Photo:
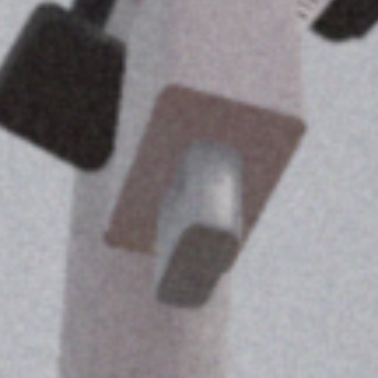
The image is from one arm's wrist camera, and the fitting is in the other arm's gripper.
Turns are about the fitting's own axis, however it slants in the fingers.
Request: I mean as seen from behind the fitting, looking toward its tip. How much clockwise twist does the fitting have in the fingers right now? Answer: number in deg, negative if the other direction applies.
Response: 18
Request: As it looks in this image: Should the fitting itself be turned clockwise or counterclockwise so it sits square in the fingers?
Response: clockwise
